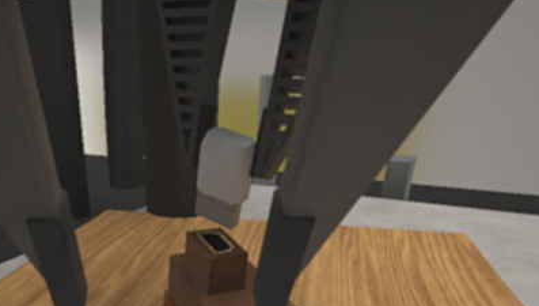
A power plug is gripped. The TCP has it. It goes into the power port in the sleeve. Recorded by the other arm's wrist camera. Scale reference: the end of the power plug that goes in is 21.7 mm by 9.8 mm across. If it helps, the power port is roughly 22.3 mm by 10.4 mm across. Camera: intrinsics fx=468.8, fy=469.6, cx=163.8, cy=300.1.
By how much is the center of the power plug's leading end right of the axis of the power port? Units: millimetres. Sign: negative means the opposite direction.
0.0
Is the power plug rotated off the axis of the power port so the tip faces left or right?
left
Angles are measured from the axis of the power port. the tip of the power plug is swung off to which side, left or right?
left
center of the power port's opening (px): x=216, y=241
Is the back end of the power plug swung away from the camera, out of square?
No
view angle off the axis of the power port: 65°
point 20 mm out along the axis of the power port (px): x=219, y=204
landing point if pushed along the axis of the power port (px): x=216, y=241
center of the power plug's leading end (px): x=218, y=217
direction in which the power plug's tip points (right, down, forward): [-0.05, 0.71, 0.70]
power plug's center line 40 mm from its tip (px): x=230, y=141
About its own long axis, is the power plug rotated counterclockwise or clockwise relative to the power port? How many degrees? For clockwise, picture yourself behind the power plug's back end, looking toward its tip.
counterclockwise, 34°
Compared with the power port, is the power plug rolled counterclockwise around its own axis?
yes
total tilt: 12°
